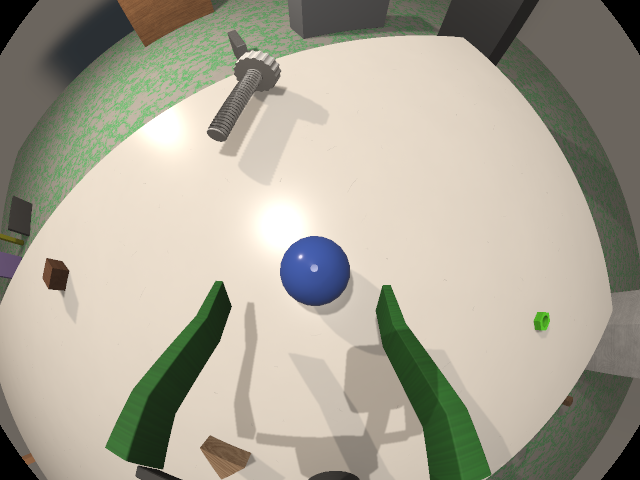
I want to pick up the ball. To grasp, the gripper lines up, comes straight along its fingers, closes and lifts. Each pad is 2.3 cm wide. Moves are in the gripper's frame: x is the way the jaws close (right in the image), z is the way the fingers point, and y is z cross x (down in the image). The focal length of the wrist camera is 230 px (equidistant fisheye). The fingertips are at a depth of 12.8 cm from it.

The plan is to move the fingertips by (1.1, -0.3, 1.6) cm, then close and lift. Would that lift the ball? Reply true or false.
true

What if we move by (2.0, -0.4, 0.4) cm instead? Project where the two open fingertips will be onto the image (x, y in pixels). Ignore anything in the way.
(258, 286) and (409, 287)

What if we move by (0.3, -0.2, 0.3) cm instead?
(233, 289) and (383, 292)
